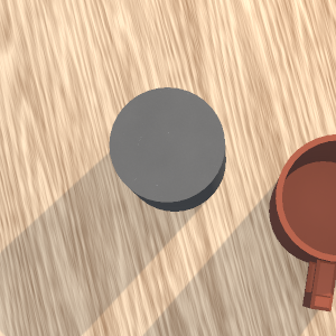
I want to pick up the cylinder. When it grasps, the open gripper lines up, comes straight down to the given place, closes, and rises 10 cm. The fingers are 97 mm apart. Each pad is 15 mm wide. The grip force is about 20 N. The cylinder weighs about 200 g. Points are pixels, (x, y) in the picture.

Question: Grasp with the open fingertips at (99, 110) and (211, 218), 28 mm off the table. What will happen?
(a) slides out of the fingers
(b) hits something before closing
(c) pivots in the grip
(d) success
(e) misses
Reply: d
